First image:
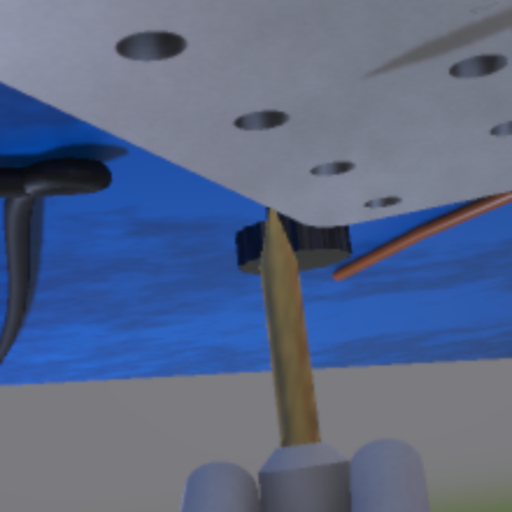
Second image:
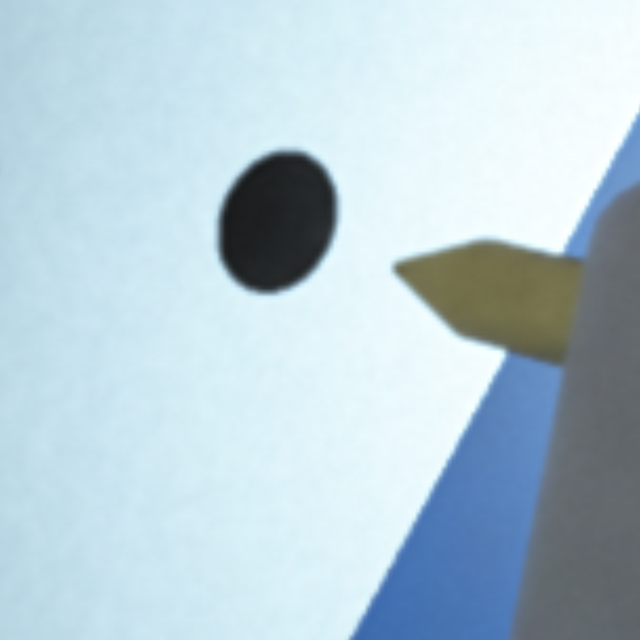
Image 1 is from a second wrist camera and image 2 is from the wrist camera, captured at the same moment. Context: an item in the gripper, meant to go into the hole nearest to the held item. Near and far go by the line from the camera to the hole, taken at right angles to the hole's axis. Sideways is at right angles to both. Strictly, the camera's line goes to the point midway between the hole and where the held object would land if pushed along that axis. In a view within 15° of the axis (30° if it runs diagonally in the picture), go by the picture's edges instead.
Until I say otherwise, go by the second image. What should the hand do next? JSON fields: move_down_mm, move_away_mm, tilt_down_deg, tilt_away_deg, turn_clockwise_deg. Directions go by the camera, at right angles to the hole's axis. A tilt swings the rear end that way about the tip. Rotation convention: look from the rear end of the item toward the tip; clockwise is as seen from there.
{"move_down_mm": -0.5, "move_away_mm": 0.3, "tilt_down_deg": 0, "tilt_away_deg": 0, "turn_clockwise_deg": 0}
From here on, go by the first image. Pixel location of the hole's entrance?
(261, 120)
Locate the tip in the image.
(271, 209)
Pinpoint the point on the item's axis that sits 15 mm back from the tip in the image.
(290, 356)
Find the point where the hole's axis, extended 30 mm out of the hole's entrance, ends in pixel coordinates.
(297, 409)
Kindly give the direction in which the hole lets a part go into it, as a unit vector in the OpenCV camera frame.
[-0.13, -0.95, 0.27]
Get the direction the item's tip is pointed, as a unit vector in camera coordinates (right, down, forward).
[-0.13, -0.95, 0.27]
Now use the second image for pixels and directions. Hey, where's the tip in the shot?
(397, 266)
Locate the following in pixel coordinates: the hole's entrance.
(278, 221)
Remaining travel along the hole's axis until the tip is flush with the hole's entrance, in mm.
9.9 mm
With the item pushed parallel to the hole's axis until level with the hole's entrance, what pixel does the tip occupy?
(268, 232)
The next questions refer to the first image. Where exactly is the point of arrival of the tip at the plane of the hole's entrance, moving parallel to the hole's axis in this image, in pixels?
(260, 118)
